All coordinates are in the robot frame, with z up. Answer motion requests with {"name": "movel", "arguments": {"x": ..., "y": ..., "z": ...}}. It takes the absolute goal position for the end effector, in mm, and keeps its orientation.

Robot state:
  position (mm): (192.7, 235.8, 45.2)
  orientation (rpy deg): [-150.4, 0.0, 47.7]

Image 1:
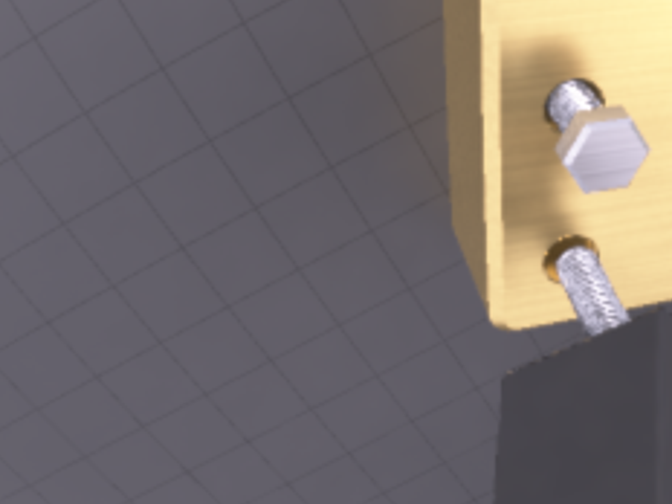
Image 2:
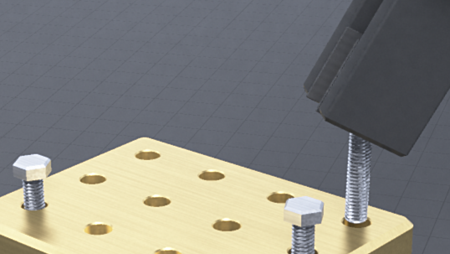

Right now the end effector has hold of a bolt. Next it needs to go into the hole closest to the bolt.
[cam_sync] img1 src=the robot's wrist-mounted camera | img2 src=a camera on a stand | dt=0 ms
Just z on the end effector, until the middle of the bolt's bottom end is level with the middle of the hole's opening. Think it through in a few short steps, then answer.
Now at (192.7, 235.8, 45.2)
Move by (0.0, 0.0, -0.4)
x: 192.7 + 0.0 = 192.7
y: 235.8 + 0.0 = 235.8
z: 45.2 - 0.4 = 44.8
=> {"name": "movel", "arguments": {"x": 192.7, "y": 235.8, "z": 44.8}}

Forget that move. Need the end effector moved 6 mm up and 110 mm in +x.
{"name": "movel", "arguments": {"x": 302.7, "y": 235.8, "z": 51.2}}
